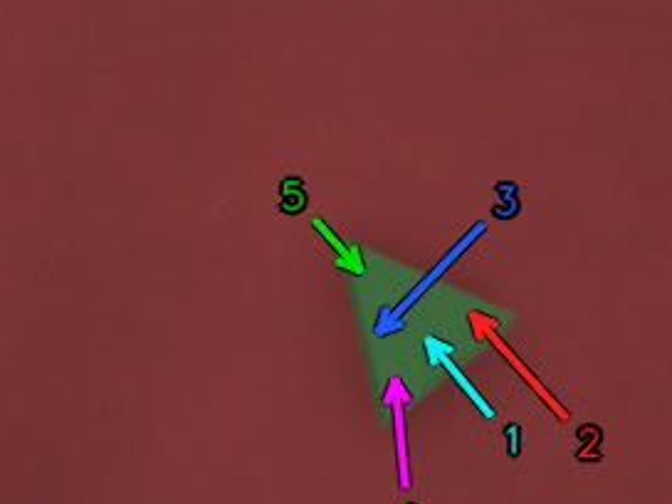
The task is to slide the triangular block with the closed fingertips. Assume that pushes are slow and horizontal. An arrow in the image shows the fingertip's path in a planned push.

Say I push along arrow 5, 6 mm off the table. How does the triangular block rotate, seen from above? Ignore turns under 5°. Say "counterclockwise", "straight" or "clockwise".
straight
